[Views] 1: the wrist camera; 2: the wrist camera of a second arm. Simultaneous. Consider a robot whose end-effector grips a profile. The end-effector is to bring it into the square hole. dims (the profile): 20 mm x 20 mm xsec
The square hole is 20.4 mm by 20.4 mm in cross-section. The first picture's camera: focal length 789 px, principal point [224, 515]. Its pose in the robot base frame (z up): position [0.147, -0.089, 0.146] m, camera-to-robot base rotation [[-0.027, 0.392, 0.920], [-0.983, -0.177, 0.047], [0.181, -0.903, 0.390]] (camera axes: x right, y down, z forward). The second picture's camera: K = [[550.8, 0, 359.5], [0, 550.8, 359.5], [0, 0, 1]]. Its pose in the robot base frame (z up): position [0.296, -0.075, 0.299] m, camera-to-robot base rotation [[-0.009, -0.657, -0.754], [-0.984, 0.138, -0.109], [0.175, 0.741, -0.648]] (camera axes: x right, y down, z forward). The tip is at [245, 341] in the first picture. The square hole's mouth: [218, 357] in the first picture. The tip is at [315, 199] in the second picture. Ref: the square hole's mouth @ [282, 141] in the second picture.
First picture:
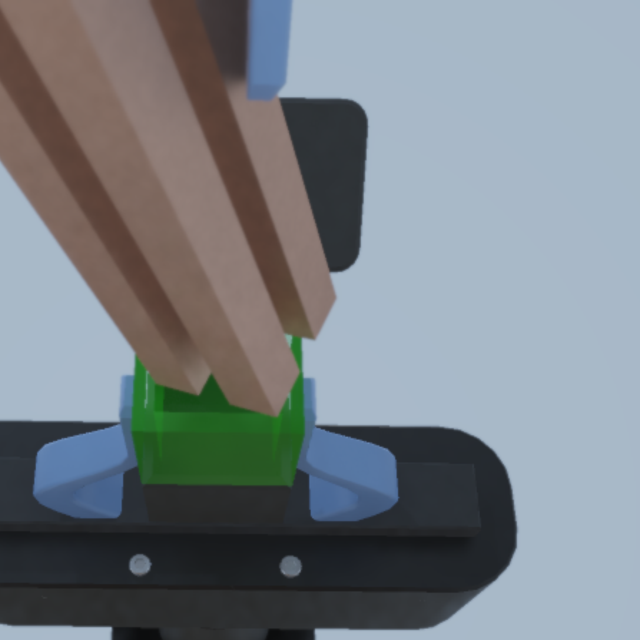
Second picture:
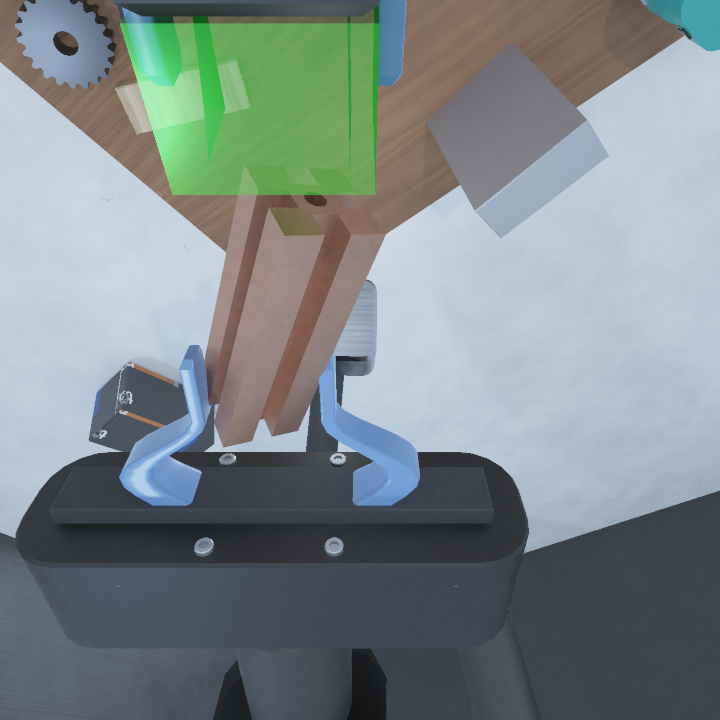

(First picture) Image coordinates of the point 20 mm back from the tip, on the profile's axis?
[197, 243]
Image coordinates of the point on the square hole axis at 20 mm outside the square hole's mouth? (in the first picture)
[220, 279]
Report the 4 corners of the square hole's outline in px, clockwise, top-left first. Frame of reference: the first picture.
[158, 303], [280, 305], [282, 413], [153, 411]
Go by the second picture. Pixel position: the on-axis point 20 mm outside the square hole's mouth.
[295, 246]
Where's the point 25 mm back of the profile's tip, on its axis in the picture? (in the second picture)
[283, 299]
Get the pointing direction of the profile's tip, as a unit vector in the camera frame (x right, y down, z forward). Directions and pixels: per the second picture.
[0.33, -0.64, -0.69]
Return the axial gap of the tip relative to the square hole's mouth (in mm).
14.9
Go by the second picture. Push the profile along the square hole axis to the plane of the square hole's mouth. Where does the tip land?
[309, 118]
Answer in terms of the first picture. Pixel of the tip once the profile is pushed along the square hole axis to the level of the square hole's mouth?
[241, 393]
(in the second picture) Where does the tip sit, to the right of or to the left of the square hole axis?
Right
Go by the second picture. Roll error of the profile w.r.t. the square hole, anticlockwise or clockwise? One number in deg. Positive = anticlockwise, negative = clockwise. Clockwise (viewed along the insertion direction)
-26
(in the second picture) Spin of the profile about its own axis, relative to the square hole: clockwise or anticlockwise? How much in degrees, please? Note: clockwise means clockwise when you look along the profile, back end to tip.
26° clockwise
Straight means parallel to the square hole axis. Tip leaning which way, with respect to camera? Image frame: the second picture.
Away from the camera.
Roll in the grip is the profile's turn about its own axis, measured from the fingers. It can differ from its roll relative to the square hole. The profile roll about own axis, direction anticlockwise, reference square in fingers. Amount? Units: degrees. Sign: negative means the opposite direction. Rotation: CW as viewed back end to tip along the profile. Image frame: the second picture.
-27
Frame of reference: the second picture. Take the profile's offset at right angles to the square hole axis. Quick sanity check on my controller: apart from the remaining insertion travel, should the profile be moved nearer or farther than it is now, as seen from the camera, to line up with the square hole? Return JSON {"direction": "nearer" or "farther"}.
{"direction": "nearer"}
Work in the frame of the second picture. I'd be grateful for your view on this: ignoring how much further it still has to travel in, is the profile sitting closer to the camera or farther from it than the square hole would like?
farther
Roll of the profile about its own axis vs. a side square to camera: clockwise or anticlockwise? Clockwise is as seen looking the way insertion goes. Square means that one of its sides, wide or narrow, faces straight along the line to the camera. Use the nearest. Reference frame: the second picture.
Clockwise
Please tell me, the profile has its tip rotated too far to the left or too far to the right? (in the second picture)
Too far to the right.
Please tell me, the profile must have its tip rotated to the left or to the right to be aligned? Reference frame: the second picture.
To the left.
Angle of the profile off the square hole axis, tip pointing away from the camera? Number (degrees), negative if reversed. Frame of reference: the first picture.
-3
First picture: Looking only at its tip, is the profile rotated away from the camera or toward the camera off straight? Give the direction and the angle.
Toward the camera, 3°
